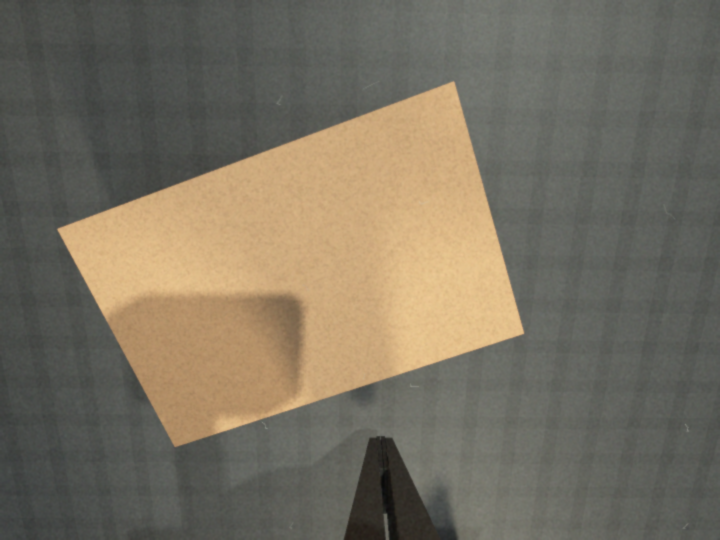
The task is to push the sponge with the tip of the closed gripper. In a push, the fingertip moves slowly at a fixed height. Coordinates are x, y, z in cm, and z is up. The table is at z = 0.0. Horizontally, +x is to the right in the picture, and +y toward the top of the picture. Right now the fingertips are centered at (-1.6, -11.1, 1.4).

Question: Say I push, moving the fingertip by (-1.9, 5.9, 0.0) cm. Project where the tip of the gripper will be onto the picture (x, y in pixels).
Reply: (319, 291)

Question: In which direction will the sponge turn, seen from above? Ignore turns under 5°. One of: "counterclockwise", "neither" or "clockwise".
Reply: neither

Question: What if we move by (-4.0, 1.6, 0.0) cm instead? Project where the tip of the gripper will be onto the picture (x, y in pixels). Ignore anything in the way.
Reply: (259, 417)

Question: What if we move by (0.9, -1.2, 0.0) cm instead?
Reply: (404, 487)

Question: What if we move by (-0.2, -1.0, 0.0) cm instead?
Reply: (374, 482)

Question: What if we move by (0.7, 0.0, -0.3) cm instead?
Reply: (400, 451)
